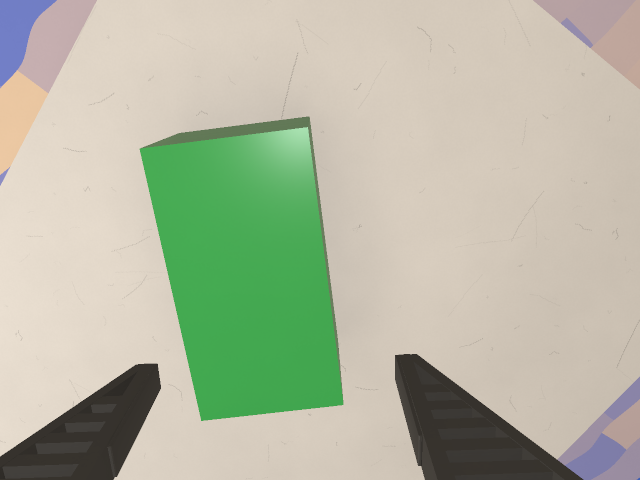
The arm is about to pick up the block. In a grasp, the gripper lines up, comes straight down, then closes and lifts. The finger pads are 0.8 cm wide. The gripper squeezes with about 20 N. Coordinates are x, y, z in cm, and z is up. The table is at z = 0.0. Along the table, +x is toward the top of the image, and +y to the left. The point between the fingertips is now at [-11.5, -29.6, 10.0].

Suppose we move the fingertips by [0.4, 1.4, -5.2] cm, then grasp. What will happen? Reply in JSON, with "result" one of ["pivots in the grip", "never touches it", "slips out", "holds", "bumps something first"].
{"result": "holds"}

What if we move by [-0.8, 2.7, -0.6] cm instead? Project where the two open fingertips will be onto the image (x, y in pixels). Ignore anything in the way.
[74, 390] and [296, 382]

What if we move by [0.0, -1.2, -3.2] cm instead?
[223, 322] and [416, 315]

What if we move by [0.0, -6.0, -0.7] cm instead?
[378, 361] and [602, 353]

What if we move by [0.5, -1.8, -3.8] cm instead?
[243, 300] and [431, 293]

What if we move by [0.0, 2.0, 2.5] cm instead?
[38, 436] and [322, 425]

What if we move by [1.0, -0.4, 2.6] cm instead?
[141, 398] and [434, 388]

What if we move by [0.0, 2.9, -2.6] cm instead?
[92, 331] and [292, 323]
